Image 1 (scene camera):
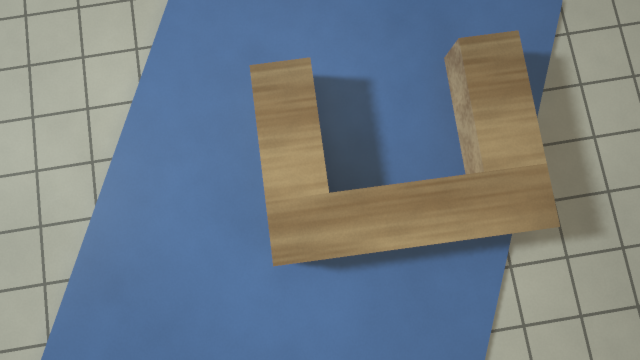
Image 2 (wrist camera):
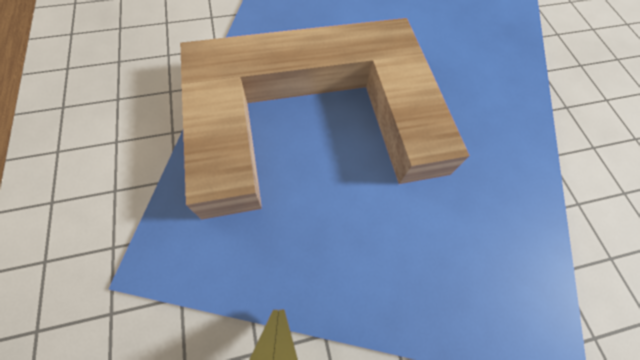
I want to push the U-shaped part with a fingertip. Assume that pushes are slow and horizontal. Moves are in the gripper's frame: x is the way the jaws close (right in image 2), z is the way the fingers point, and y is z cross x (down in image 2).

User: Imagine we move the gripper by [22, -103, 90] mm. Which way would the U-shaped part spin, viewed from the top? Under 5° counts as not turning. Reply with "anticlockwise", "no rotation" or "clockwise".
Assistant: no rotation
